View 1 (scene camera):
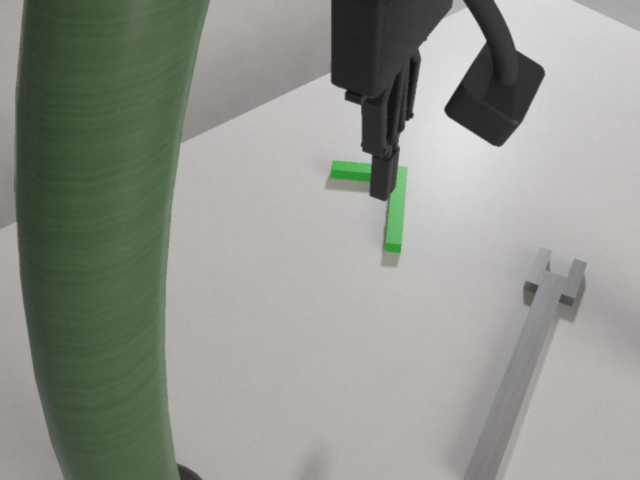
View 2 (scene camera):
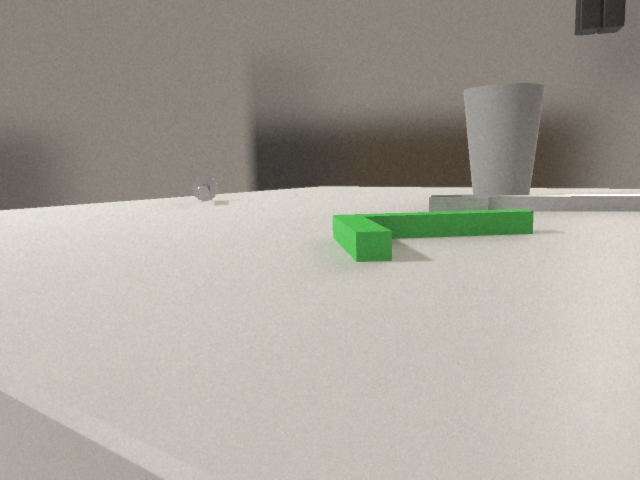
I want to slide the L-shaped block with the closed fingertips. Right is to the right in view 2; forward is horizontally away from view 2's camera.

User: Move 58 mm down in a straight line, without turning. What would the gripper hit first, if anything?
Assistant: Nothing
